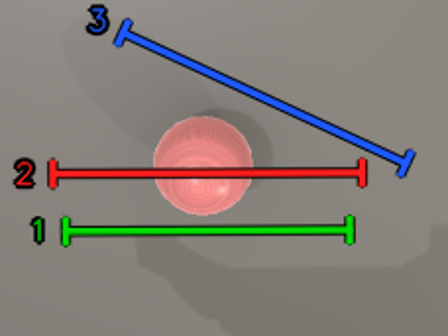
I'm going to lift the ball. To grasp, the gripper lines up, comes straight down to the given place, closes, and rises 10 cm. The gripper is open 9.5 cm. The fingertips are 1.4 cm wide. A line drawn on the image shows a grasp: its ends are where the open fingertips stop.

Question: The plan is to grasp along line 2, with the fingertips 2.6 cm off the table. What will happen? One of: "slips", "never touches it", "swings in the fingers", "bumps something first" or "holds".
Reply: slips
